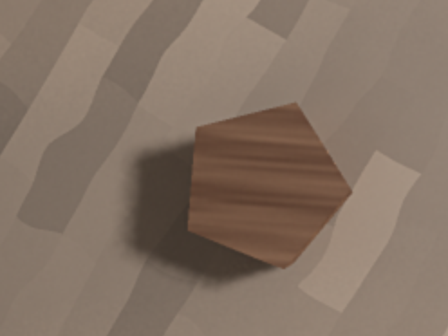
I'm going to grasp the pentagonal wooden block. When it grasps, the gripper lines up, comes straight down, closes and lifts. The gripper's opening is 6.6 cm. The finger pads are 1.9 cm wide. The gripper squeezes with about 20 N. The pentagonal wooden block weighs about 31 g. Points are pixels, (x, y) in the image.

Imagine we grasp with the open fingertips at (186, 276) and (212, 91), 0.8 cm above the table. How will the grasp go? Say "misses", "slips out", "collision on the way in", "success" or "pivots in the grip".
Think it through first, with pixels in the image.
Way in: clear.
The fingers overlap it by 1.9 cm from their tips.
Width at the pads: 3.7 cm
Once gripped, the pads press on it about 20° from head-on.
Weight: about 31 g
Center of mass: (269, 185), 2.1 cm horizontally from the middle of where it's gripped
The pads can hold that.
Answer: success
